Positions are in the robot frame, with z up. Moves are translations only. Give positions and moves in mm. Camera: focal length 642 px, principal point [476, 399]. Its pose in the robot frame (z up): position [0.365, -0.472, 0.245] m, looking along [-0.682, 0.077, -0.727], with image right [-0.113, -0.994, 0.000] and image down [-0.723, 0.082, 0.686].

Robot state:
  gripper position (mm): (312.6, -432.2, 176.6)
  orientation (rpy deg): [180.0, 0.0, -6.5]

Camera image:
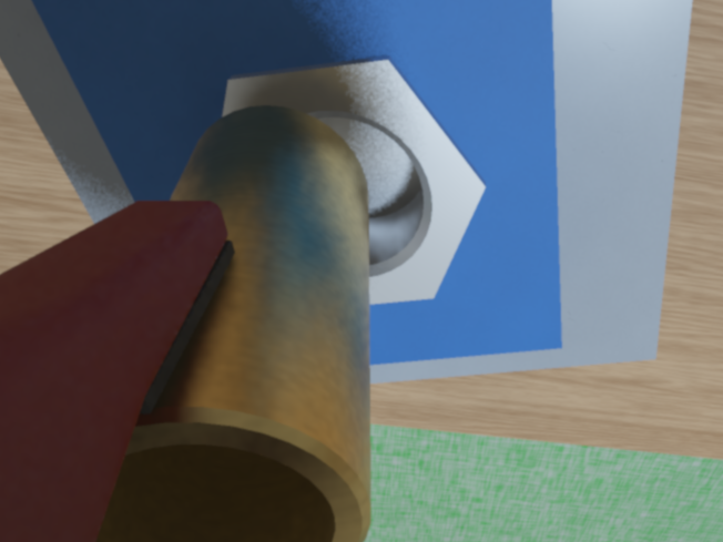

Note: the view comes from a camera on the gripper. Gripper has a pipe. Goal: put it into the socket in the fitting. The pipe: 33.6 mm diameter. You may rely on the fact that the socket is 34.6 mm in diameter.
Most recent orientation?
[180.0, 0.0, -6.5]
